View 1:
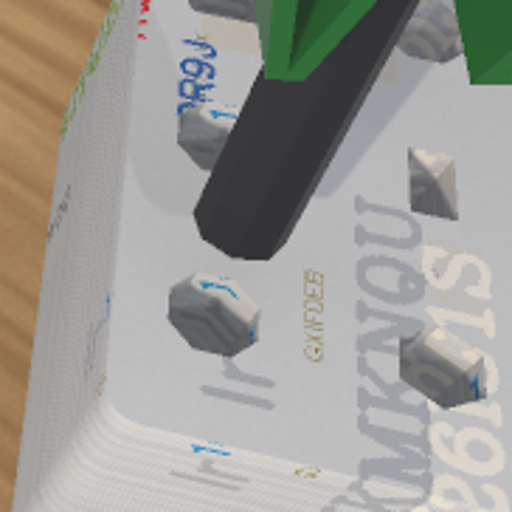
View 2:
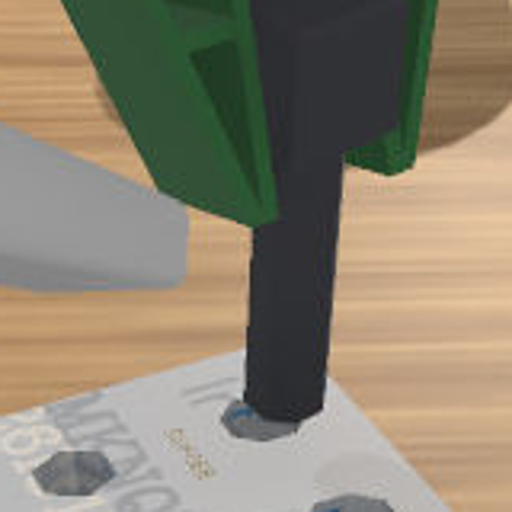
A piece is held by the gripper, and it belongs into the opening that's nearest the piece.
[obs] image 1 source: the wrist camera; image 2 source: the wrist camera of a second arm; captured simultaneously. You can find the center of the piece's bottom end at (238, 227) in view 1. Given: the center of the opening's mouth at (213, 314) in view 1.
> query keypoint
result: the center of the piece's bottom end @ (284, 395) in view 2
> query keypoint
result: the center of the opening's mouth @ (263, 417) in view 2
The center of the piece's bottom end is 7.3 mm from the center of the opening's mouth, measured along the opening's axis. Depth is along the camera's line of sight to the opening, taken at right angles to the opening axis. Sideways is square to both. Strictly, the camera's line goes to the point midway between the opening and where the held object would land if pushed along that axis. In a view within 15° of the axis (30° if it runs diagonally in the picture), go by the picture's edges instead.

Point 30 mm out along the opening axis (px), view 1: (323, 164)
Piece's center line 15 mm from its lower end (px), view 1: (289, 128)
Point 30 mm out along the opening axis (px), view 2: (249, 202)
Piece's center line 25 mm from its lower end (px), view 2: (295, 234)
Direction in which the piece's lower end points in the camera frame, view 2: [-0.09, 0.66, 0.75]
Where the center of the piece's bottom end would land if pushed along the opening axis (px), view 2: (287, 445)
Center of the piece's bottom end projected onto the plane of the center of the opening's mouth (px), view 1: (215, 261)

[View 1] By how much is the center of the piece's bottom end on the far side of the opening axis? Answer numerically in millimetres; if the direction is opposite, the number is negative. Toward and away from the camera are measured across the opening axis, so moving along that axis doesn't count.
6.4

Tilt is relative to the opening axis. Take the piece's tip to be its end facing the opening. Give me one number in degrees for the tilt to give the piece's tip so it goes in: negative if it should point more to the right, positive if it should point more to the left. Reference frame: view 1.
+6°

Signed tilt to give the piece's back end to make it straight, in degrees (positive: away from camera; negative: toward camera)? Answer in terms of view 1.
-10°

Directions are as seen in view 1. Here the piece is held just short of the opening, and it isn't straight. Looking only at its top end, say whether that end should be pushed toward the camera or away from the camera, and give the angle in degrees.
Toward the camera, 10°
